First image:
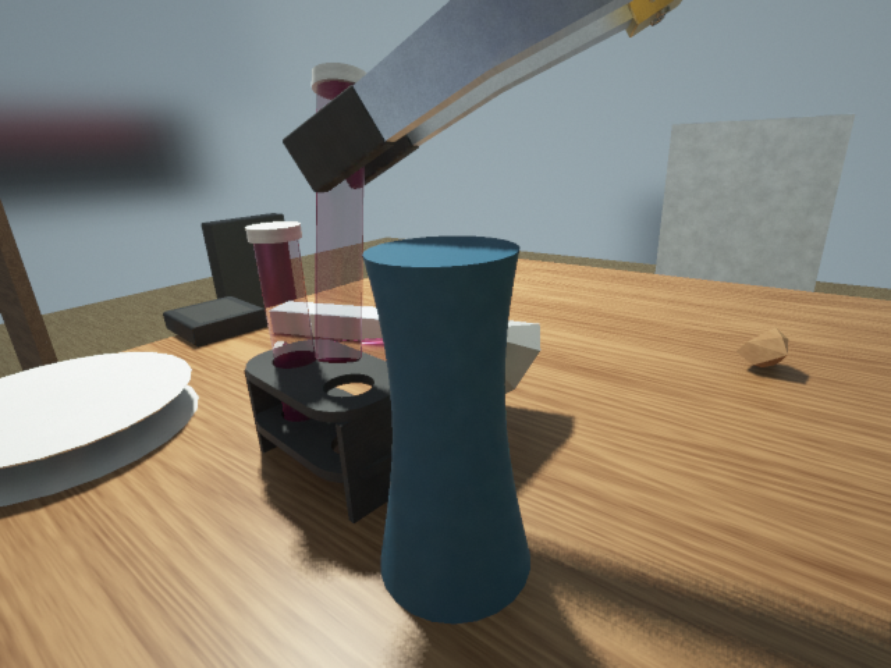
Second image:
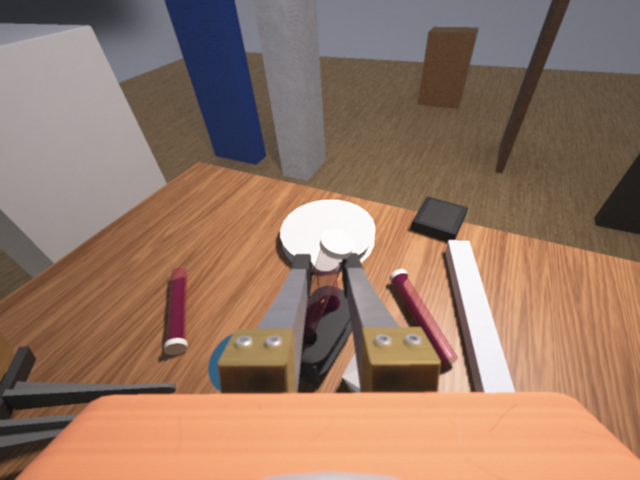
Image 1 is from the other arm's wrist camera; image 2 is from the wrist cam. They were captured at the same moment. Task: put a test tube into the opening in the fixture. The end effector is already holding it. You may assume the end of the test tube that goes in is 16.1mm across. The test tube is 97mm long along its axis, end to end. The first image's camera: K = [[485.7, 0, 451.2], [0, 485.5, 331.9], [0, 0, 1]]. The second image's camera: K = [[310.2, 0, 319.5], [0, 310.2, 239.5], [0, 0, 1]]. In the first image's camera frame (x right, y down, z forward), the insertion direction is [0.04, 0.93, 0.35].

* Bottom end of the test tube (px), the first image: (338, 360)
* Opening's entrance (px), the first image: (348, 384)
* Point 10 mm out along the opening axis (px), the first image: (345, 359)
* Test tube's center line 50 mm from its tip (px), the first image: (339, 217)
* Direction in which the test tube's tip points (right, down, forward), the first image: [-0.03, 1.00, 0.08]
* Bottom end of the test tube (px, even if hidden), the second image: (305, 327)
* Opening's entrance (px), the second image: (305, 337)
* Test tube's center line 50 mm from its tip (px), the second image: (319, 290)
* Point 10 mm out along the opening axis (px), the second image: (304, 330)
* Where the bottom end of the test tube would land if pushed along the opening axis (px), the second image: (306, 334)
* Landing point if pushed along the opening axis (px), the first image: (341, 383)
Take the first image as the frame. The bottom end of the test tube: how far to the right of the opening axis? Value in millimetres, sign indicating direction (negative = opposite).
-2.4
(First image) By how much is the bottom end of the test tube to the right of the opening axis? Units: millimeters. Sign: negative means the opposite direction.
-2.4
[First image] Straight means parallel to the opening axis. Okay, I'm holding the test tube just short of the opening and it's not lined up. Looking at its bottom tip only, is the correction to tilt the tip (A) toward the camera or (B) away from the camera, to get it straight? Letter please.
B
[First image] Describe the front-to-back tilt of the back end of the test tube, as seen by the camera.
Leaning away from the camera
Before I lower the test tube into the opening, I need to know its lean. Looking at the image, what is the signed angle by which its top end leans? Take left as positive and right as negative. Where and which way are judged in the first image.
-8°
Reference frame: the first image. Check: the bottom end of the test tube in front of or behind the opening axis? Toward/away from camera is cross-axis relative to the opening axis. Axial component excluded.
Behind
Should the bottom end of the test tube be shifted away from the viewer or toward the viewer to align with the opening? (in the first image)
Toward
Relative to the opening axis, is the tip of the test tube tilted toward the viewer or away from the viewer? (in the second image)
Away
